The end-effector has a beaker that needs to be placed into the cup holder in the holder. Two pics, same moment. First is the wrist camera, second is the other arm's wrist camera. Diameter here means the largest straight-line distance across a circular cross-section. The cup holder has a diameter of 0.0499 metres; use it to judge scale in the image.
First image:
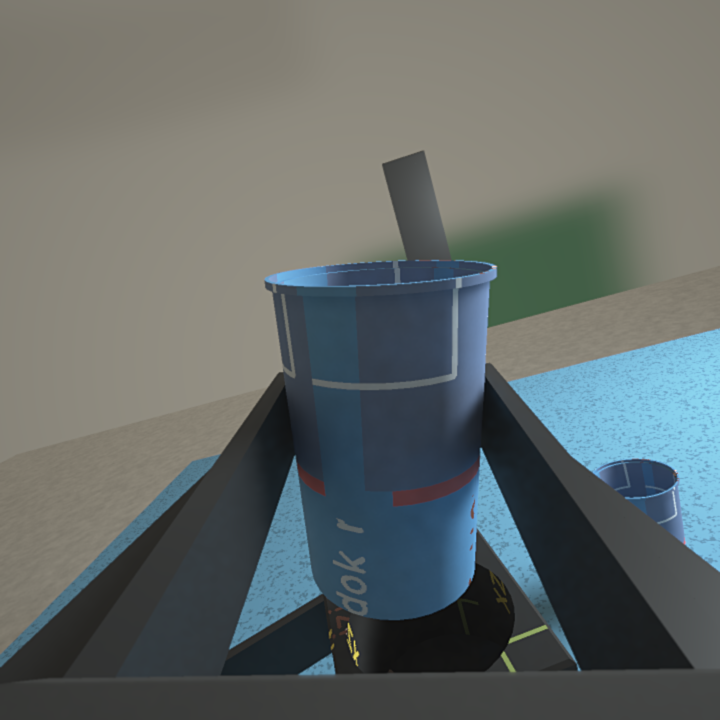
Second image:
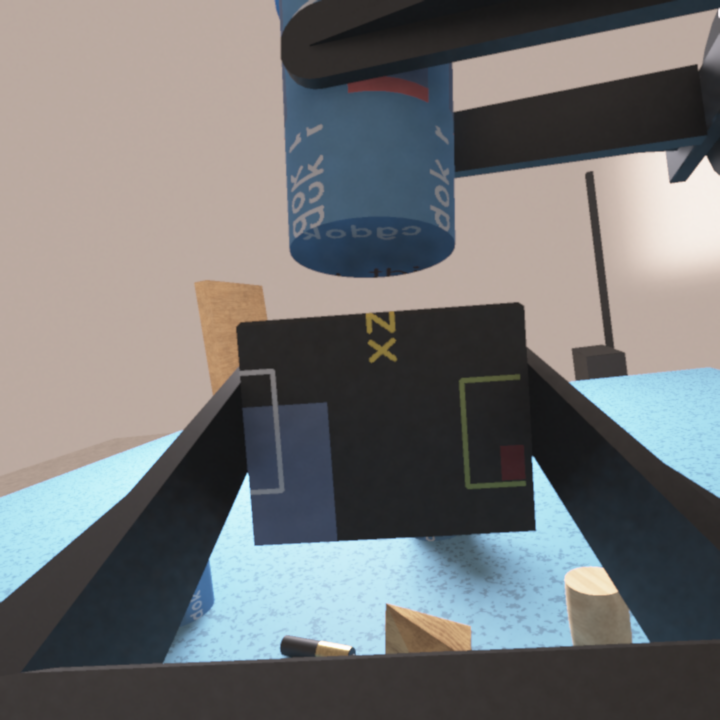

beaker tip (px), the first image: (392, 557)
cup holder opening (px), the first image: (428, 614)
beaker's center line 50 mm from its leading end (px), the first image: (384, 398)
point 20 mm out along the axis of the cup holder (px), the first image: (412, 559)
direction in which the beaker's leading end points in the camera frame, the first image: [0.06, 0.96, 0.27]
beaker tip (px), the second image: (372, 252)
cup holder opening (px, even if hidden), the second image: (395, 314)
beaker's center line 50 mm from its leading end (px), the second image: (367, 96)
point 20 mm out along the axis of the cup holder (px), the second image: (391, 248)
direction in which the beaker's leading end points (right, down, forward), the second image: [0.02, 0.99, -0.15]
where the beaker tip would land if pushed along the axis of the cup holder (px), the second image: (376, 315)
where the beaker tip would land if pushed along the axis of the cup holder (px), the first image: (406, 606)

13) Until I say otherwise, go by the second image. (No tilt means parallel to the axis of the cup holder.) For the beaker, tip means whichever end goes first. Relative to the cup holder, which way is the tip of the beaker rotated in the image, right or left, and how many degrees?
Left, 2 degrees

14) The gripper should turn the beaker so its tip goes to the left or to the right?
So the tip goes to the right.

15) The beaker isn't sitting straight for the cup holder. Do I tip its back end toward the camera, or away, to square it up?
Toward

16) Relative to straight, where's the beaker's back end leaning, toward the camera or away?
It's leaning away from the camera.

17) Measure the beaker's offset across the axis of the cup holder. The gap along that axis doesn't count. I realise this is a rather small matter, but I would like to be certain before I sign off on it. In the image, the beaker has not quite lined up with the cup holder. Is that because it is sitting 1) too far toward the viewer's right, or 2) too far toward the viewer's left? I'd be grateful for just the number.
2

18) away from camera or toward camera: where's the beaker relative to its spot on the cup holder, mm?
toward camera, 5.2 mm

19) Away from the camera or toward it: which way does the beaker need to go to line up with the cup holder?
away
